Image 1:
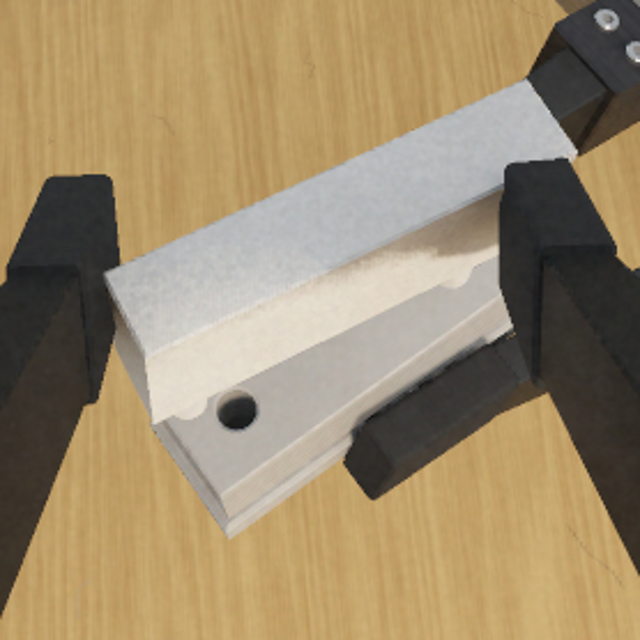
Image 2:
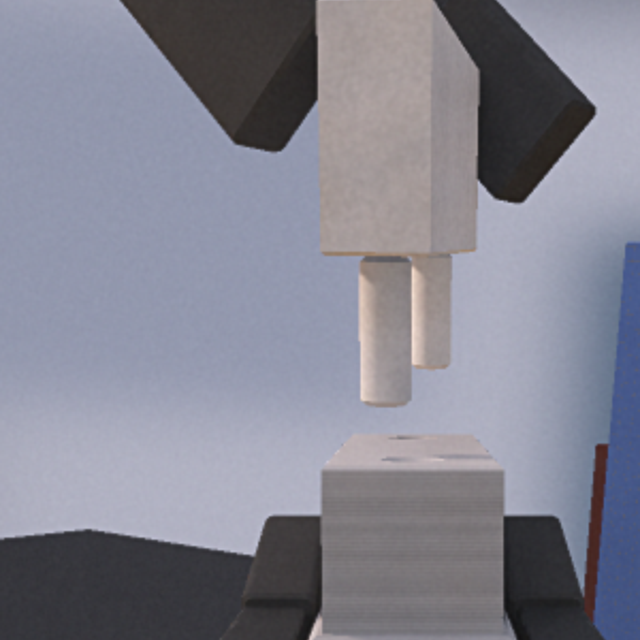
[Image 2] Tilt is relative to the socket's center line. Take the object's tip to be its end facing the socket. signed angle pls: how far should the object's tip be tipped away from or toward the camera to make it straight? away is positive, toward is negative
-5.5°
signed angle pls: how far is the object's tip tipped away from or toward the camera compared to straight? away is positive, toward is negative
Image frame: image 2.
+5.5°
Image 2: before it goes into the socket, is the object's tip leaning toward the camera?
no
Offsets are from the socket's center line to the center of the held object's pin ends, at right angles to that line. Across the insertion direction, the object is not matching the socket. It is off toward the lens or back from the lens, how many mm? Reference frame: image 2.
Back from the lens, 5.8 mm.
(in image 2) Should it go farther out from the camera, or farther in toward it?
Farther in toward the camera, 5.8 mm.
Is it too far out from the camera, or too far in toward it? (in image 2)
Too far out from the camera, 5.8 mm.
